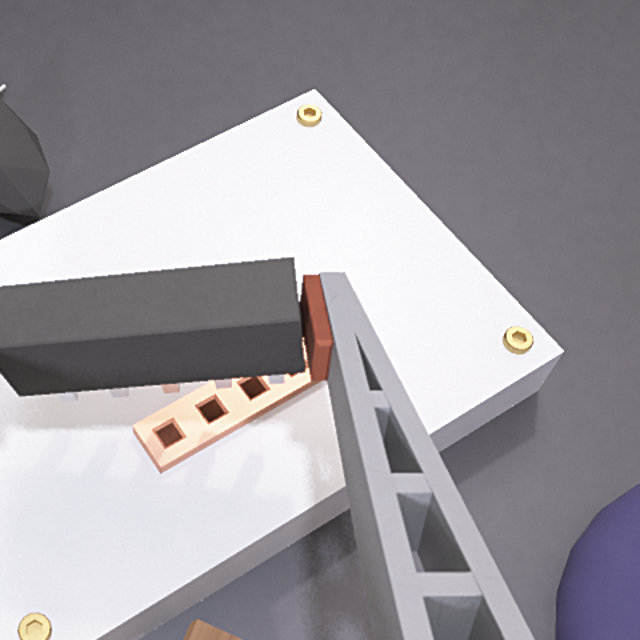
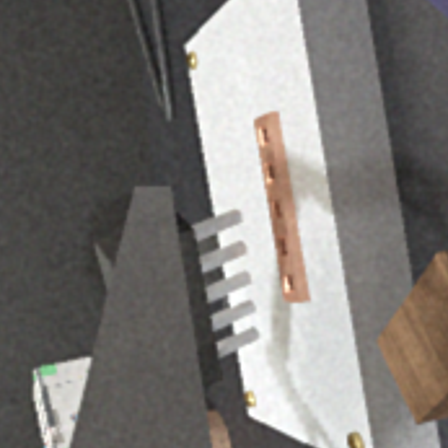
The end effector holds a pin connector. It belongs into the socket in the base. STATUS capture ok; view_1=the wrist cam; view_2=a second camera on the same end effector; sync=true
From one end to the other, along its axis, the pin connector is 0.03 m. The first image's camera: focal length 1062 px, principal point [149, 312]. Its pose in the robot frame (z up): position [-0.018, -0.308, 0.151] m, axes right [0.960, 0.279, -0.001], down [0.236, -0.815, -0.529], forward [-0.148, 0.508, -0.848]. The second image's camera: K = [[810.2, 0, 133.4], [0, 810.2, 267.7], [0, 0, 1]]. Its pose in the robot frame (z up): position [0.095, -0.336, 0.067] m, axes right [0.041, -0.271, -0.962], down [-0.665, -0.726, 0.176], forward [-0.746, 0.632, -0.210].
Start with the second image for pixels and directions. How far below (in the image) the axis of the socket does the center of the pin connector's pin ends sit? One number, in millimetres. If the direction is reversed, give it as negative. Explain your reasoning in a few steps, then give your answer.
Leading end at [248, 276], socket at [275, 209]
Gap along the axis ≈ 7.2 mm
Pushed straight in, it lands at [279, 270]
Its miss has a component of 60.9 px down in the image
Scale that way ≈ 4.63 px/mm
Offset = 60.9 / 4.63 = 13.2 mm
Final answer: 13.2
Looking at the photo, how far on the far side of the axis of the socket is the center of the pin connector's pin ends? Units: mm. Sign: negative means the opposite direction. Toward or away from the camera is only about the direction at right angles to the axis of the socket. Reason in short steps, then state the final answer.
The second image: leading end at [248, 276], socket at [275, 209]
The first image: leading end at [172, 385], socket at [253, 385]
Let g be the gap along the axis, d the offset away from the second image's camera, and s the offset downward in the second image
s ≈ 13.2 mm
In the second image it looks 8.0 mm out along the axis: 0.92 g + 0.38 d - 0.02 s = 8.0
In the first image it looks -12.2 mm across the axis (right is positive): -0.71 d - 0.71 s = -12.2
Solving: g = 7.3 mm, d = 4.0 mm
Final answer: 4.0
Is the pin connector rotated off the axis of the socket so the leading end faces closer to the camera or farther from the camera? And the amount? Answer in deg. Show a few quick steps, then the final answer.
Leading end at [248, 276]
10 mm back along its center line: [208, 294]
If it were straight, that would be at [205, 285]
The difference has a component of 0.1 px closer to the camera
At about 1.38 px/mm, that's 0.1 / 1.38 = 0.1 mm
Its back end leans asin(0.1 / 10) = 1° that way, so its leading end points farther from the camera
Final answer: Farther, 1 deg
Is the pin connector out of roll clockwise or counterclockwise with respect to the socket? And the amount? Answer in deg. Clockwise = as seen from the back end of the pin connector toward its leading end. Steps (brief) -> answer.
Across its leading end, its midline runs from [238, 210] to [258, 336]
Matched to the socket, that would run from [220, 202] to [277, 349]
So it's rolled about 31° clockwise
Final answer: Clockwise, 31 deg
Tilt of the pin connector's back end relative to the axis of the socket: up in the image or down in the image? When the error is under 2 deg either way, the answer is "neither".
Down
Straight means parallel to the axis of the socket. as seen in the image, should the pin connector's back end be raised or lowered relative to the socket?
it should be raised.
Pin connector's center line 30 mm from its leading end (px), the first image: [136, 302]
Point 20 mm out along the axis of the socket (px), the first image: [264, 320]
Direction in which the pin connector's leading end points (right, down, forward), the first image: [0.17, 0.41, 0.89]
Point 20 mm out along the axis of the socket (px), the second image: [187, 225]
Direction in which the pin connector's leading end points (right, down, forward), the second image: [0.90, -0.38, 0.21]
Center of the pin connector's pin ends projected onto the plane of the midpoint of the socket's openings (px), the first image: [171, 406]
